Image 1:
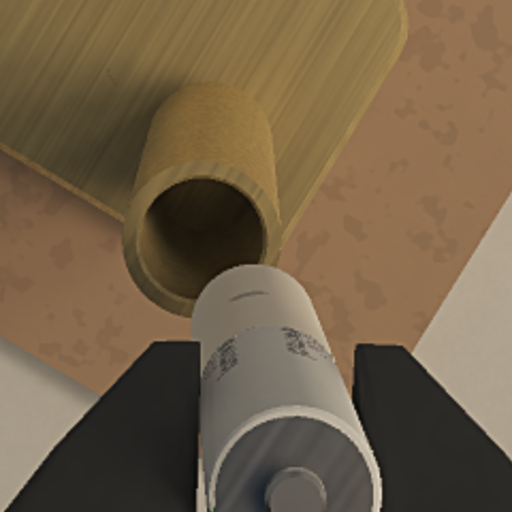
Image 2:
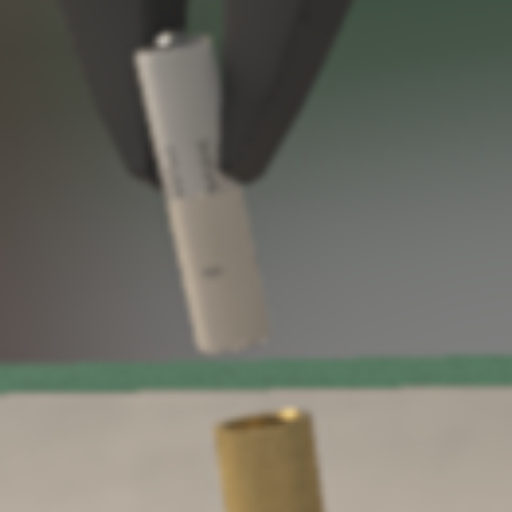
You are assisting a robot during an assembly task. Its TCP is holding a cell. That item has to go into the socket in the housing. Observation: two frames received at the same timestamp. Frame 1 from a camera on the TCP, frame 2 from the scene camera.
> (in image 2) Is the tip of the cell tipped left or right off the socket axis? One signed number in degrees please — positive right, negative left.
4
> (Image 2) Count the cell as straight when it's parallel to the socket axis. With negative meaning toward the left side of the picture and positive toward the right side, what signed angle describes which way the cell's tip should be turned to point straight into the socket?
-4°
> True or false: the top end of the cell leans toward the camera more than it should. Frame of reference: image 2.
True
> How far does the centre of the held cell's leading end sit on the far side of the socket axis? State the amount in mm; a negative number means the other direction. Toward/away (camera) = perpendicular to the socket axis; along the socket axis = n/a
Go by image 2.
6.1
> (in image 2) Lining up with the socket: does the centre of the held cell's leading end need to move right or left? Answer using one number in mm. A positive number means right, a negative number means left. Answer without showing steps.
2.2
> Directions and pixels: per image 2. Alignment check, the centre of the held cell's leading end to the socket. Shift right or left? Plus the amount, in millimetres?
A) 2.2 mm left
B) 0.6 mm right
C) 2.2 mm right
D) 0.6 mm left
C
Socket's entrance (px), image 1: [201, 240]
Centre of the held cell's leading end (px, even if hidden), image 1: [253, 325]
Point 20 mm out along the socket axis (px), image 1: [196, 302]
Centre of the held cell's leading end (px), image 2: [236, 342]
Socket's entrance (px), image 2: [262, 421]
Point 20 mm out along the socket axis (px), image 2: [243, 283]
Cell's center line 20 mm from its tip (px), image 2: [207, 208]
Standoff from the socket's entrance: 10.8 mm
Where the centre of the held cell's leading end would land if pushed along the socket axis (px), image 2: [246, 415]
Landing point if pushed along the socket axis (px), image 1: [252, 290]
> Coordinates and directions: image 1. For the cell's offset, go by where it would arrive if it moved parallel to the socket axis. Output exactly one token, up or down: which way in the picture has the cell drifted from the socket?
down
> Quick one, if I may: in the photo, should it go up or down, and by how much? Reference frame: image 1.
Up, 4.6 mm
